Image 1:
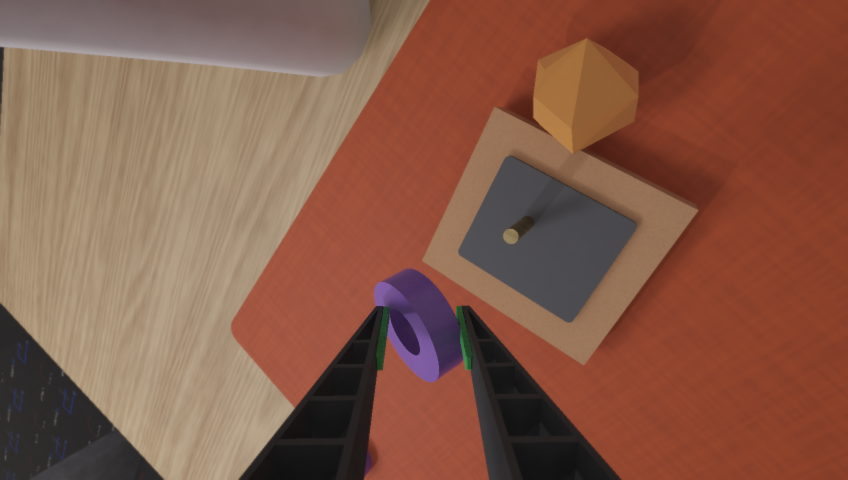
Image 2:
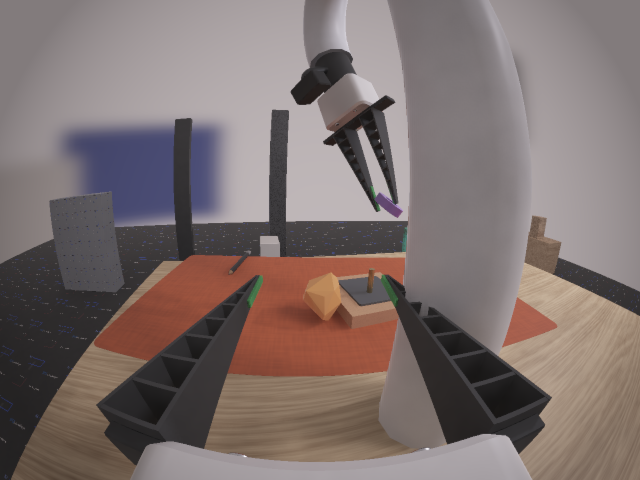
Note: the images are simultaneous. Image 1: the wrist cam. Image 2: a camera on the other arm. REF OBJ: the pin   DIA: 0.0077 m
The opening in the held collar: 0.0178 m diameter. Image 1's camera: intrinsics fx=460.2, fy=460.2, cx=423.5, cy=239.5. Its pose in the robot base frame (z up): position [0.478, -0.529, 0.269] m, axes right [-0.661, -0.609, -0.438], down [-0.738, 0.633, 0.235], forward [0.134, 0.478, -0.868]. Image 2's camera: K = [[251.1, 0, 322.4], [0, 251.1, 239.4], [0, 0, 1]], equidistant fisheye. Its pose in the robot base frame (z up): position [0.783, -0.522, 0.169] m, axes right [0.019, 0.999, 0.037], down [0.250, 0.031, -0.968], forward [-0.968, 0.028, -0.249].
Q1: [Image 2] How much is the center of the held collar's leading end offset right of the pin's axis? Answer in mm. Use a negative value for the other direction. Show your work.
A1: Leading end at (386, 208), pin at (371, 269)
Gap along the axis ≈ 80.1 mm
Pushed straight on, it lands at (380, 268)
Its miss has a component of 8.3 px right
Scale that way ≈ 0.75 px/mm
Offset = 8.3 / 0.75 = 11.1 mm
So: 11.1
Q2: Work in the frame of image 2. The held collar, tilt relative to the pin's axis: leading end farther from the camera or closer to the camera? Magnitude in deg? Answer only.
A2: farther, 2°
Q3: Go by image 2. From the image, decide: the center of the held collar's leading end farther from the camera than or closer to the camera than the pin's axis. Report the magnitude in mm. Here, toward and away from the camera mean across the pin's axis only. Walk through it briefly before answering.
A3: Image 2: leading end at (386, 208), pin at (371, 269)
Image 1: leading end at (430, 316), pin at (510, 236)
Let g be the gap along the axis, d the offset away from image 2's camera, and s the offset to the right in image 2
s ≈ 11.0 mm
In image 2 it looks 77.1 mm out along the axis: 0.94 g + 0.35 d - 0.01 s = 77.1
In image 1 it looks 3.5 mm across the axis (down is positive): 0.98 d - 0.22 s = 3.5
Solving: g = 79.9 mm, d = 6.0 mm
So: farther, 6.0 mm
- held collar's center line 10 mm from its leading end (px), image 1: (406, 330)
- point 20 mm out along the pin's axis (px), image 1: (498, 246)
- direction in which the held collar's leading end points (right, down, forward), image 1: [0.80, -0.40, 0.45]
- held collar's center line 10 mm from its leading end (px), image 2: (391, 202)
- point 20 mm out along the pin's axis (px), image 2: (373, 254)
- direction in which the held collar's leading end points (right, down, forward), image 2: [-0.56, 0.75, 0.36]
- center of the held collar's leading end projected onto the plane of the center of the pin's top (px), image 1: (498, 256)
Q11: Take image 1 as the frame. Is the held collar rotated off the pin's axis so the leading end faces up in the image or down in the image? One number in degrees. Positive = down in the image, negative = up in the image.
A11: -16
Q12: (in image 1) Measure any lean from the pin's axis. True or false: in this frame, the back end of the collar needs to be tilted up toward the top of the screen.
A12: True
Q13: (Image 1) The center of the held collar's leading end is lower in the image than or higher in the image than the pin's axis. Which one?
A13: lower
